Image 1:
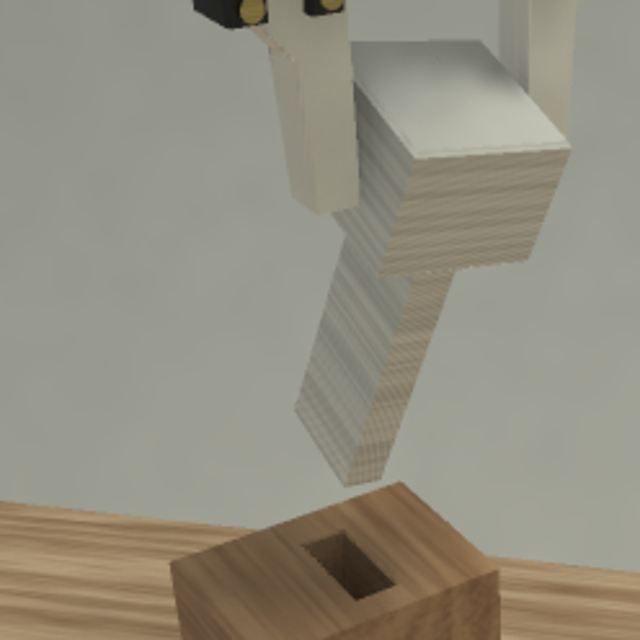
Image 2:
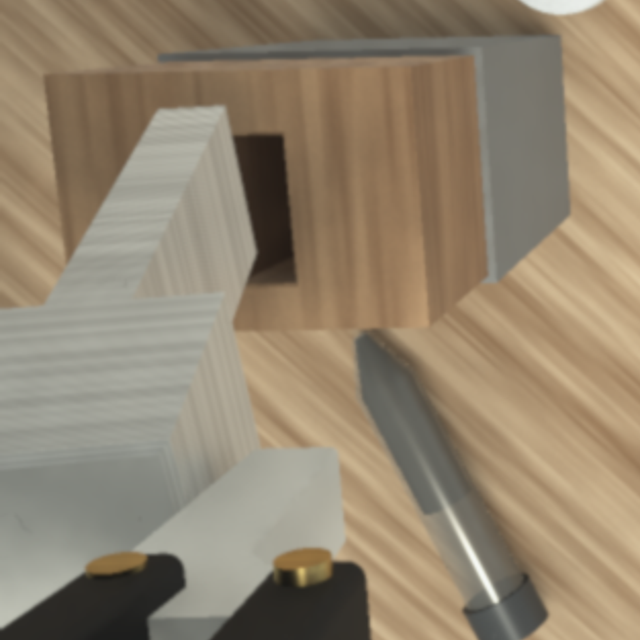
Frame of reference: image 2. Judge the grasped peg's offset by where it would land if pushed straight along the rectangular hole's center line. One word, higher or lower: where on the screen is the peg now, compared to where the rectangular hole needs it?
higher
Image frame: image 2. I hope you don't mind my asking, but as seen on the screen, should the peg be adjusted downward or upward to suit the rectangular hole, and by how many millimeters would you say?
Downward, 7.1 mm
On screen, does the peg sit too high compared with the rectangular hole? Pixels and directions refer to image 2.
Yes
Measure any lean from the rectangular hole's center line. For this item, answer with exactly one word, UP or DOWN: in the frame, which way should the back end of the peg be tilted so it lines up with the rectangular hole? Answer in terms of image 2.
UP
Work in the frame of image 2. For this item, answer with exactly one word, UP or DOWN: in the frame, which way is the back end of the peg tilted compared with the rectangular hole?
DOWN
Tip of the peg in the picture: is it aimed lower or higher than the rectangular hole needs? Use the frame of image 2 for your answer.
higher
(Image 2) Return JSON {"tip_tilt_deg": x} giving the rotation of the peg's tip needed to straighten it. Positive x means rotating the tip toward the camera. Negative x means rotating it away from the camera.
{"tip_tilt_deg": 3}
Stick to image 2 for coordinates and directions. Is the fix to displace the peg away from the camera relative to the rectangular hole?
Yes
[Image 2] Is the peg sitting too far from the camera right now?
No
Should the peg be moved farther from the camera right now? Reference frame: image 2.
Yes
